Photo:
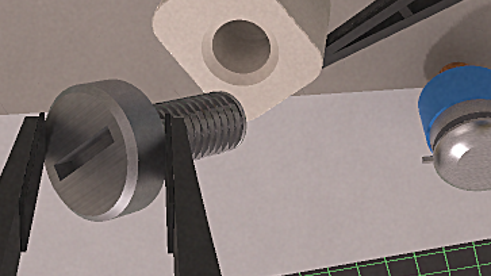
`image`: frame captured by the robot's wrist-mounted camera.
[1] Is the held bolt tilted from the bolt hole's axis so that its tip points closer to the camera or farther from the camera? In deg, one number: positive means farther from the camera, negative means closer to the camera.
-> +6
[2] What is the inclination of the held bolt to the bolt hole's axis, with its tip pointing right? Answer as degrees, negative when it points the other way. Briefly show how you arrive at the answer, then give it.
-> Tip at (223, 120)
30 mm back along its center line: (112, 147)
If it were straight, that would be at (195, 207)
The difference has a component of 98.9 px left
At about 6.0 px/mm, that's 98.9 / 6.0 = 16.5 mm
Its back end leans asin(16.5 / 30) = 33° that way, so its tip points right
Answer: +33
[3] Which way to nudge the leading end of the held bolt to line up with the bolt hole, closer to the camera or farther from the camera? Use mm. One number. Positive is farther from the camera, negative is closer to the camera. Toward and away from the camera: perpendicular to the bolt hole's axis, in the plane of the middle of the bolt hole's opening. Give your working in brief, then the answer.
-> Tip at (223, 120), bolt hole at (239, 50)
Gap along the axis ≈ 26.9 mm
Pushed straight in, it lands at (242, 61)
Its miss has a component of 9.0 px farther from the camera
Scale that way ≈ 4.19 px/mm
Offset = 9.0 / 4.19 = 2.1 mm
Answer: -2.1
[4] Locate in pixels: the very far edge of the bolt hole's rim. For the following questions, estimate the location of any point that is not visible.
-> (231, 75)
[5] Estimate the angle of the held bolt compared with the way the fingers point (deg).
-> 45 deg
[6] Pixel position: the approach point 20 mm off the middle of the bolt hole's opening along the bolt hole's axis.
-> (225, 92)
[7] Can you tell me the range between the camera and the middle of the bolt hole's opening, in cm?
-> 22.0 cm
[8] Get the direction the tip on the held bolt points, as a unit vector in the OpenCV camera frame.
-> [0.68, -0.05, 0.73]
